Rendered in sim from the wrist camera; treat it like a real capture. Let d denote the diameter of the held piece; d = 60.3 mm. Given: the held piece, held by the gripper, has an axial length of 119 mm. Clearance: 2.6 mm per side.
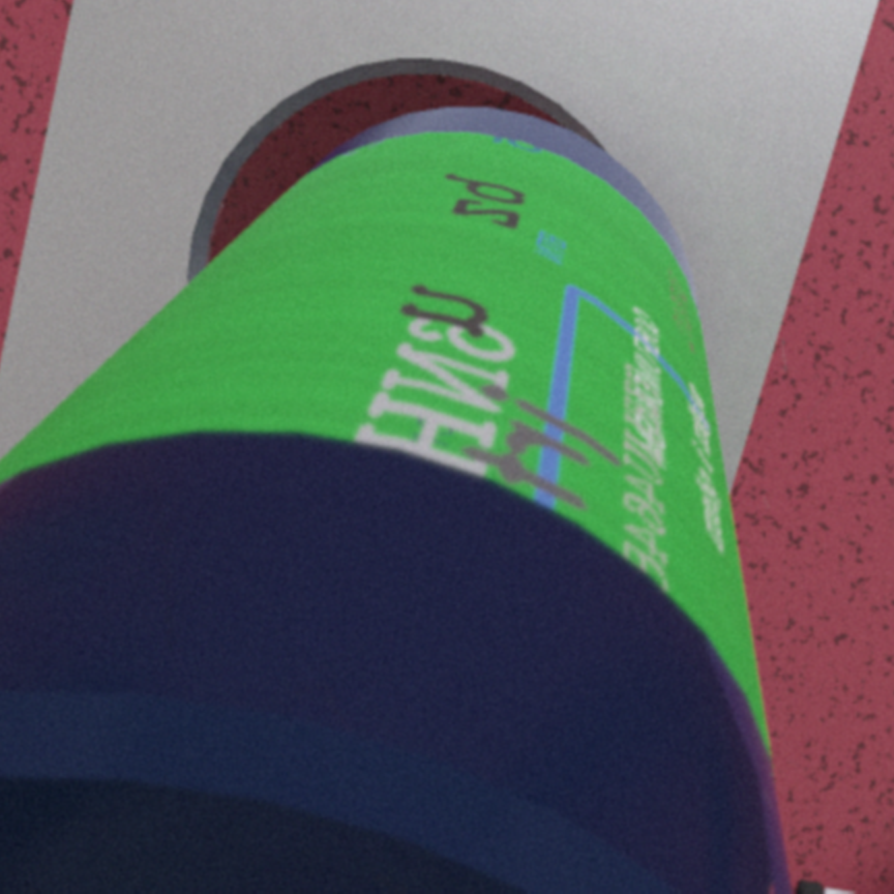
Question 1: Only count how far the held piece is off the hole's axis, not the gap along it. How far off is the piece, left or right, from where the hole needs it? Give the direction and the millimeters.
9.2 mm right
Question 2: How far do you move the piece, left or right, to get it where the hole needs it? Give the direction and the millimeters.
9.2 mm left
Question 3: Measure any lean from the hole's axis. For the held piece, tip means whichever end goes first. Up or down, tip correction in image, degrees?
Down 16°
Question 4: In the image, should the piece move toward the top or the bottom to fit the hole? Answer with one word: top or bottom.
top
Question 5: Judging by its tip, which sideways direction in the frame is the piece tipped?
Right
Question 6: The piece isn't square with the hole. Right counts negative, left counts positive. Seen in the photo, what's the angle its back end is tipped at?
3°
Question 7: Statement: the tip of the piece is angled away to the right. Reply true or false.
true
